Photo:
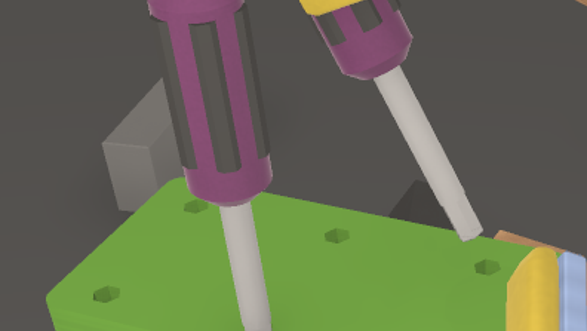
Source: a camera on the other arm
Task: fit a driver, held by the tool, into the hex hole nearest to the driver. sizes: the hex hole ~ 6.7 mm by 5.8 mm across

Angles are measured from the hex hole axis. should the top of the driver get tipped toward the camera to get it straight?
yes
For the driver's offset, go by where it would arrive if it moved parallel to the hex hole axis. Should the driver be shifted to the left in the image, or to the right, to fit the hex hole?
It should be shifted to the right.
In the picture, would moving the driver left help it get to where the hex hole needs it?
No
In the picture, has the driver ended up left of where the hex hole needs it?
Yes
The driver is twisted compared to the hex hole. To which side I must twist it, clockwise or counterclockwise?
Clockwise
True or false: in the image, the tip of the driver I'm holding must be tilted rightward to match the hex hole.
False
